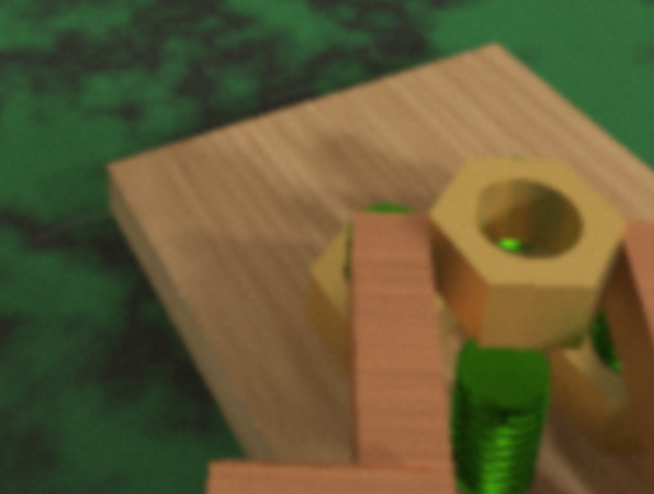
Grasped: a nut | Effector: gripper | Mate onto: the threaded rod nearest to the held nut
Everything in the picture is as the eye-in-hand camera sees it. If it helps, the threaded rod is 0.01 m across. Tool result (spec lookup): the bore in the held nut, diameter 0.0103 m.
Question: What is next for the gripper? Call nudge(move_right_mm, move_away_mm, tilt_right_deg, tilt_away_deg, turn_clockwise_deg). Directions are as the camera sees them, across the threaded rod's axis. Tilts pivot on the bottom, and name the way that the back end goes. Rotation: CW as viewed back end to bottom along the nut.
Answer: nudge(0.0, -0.1, -1, 3, 0)
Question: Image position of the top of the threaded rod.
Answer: [504, 365]
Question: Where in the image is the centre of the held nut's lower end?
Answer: [517, 281]
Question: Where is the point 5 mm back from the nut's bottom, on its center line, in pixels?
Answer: [523, 244]
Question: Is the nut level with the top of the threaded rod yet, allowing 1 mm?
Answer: No
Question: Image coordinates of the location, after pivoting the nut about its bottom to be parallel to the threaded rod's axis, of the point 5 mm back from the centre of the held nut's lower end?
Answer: [522, 242]
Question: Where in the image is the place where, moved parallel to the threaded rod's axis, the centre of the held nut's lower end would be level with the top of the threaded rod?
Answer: [504, 365]
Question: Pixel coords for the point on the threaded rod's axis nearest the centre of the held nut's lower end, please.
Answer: [516, 281]
